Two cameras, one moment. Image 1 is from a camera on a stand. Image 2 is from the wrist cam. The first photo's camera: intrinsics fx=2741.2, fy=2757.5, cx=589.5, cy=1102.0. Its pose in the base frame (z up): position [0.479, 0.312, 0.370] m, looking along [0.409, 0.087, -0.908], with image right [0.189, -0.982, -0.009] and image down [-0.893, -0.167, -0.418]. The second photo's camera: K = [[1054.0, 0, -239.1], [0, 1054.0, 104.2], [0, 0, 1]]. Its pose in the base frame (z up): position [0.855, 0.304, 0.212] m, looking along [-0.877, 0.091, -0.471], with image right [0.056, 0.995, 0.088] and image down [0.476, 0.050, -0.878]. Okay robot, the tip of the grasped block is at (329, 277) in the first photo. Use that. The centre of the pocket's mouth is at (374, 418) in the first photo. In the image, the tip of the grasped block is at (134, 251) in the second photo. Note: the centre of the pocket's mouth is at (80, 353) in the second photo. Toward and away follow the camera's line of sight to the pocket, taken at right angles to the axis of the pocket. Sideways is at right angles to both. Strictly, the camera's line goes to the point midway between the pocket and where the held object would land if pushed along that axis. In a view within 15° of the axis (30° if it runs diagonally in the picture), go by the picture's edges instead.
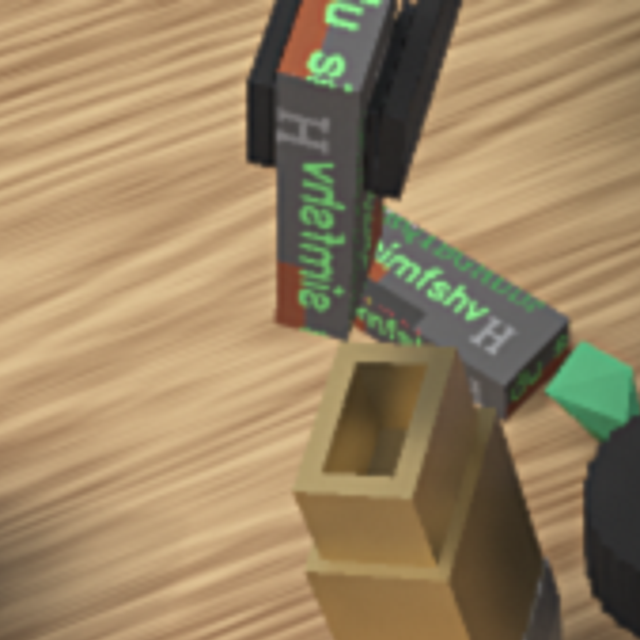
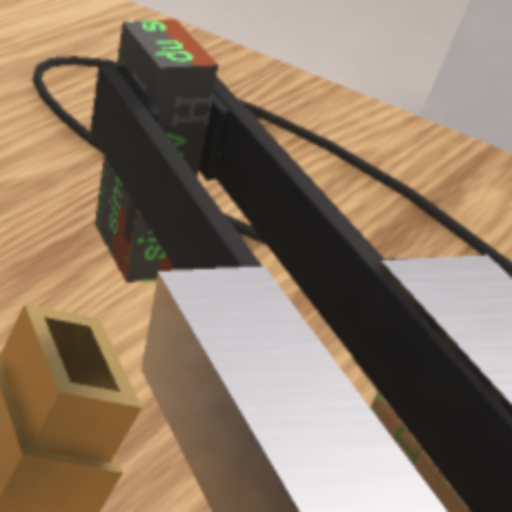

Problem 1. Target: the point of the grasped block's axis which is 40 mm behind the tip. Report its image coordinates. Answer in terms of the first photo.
(338, 35)
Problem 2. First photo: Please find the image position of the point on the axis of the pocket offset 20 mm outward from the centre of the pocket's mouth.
(335, 312)
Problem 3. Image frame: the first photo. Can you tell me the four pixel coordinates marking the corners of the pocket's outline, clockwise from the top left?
(356, 361), (428, 364), (394, 477), (320, 473)
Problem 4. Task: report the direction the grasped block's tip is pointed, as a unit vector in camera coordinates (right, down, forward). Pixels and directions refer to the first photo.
[-0.11, 0.39, 0.91]
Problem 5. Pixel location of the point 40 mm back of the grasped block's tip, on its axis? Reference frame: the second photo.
(166, 53)
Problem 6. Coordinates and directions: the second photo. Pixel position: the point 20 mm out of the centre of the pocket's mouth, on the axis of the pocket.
(123, 272)
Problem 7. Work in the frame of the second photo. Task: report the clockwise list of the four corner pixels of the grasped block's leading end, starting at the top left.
(94, 224), (142, 222), (177, 280), (125, 282)
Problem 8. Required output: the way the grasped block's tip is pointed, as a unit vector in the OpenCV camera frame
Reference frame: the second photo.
[0.04, 0.88, 0.48]
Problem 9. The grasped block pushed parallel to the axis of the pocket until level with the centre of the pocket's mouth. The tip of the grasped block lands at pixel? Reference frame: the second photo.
(79, 355)
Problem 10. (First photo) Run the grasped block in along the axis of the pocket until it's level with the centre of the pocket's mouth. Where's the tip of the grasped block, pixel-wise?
(380, 414)
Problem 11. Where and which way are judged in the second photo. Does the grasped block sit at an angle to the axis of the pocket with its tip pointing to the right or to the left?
right
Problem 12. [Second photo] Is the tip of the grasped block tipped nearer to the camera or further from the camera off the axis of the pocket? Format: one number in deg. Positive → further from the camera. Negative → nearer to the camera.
+9.6
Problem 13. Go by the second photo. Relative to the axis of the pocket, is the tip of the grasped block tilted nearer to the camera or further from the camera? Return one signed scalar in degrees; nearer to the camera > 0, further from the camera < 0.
-9.6
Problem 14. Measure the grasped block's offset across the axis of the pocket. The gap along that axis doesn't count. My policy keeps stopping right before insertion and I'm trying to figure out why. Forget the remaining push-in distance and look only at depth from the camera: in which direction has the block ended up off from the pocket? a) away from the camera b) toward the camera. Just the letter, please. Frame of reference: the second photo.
b
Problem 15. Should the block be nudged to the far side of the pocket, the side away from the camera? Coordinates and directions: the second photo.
Yes
